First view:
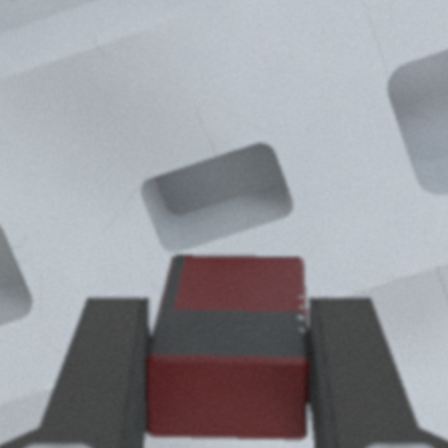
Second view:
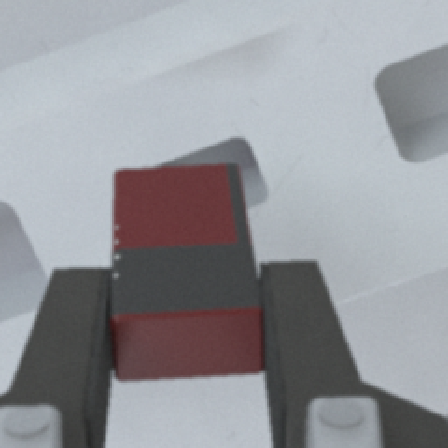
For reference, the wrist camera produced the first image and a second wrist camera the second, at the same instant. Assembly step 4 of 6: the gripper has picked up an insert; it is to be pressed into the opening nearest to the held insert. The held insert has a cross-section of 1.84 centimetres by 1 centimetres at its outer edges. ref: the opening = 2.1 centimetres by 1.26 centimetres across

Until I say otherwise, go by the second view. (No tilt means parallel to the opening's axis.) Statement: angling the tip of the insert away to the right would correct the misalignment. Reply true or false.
true
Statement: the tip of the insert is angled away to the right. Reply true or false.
false
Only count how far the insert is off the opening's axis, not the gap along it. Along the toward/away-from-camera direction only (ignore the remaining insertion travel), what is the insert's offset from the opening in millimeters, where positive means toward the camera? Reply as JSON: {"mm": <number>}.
{"mm": 7.0}
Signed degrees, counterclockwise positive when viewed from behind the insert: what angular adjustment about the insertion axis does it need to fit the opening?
+19
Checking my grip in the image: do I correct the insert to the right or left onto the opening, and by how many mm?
Right, 3.1 mm
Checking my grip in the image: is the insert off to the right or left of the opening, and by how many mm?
Left, 3.1 mm
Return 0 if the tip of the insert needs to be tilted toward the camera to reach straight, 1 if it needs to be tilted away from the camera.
1
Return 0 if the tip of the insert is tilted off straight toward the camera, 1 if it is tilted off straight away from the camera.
0
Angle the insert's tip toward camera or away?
away
